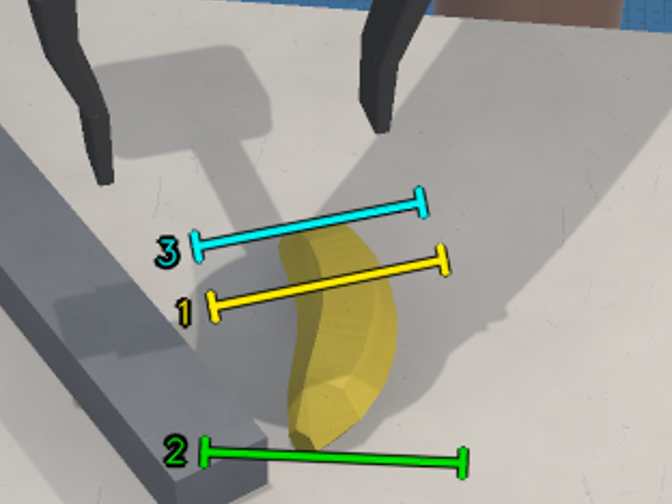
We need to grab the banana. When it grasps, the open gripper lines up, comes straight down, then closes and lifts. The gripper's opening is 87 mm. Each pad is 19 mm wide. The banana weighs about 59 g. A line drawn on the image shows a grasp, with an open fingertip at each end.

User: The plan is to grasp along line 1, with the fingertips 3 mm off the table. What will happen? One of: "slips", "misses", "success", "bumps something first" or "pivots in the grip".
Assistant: success
